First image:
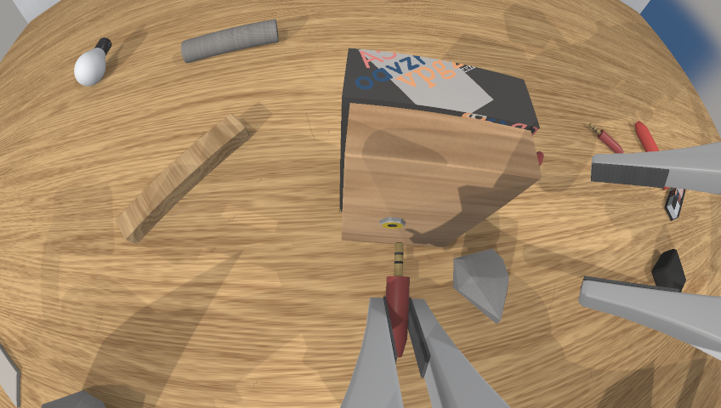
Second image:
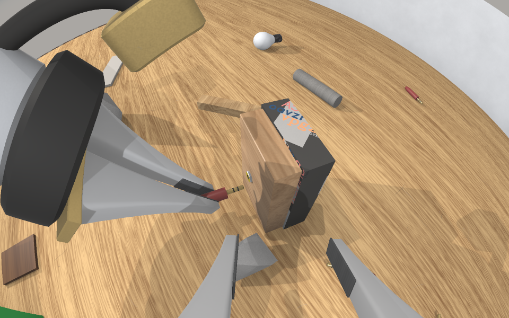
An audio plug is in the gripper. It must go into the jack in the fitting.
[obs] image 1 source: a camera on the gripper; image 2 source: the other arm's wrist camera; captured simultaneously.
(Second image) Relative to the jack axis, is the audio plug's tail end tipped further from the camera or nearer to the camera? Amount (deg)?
1° further

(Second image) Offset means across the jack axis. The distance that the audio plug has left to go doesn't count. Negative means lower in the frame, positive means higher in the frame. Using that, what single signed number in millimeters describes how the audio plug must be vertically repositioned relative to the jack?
+6.1 mm

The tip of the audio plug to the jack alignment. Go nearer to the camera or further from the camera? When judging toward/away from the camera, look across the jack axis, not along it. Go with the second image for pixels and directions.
Nearer

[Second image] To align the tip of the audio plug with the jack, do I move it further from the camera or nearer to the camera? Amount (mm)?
2.8 mm nearer

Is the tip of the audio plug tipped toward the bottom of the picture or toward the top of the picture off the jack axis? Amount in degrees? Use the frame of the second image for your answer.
1° up

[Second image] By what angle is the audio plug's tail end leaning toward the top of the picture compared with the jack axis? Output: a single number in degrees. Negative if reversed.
-1
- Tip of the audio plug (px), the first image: (399, 242)
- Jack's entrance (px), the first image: (392, 225)
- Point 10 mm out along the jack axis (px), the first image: (391, 250)
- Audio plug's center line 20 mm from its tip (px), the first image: (397, 292)
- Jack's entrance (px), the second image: (247, 177)
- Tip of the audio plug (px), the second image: (243, 186)
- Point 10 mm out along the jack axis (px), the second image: (235, 180)
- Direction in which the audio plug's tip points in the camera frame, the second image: [0.93, -0.31, 0.22]
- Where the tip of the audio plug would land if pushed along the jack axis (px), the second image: (249, 184)
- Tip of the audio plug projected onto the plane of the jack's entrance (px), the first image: (399, 230)

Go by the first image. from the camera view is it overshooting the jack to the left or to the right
to the right

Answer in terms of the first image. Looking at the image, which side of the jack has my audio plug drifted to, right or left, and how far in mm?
Right, 2.9 mm

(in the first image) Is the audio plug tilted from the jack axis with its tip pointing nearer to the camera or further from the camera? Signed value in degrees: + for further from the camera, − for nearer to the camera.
-1
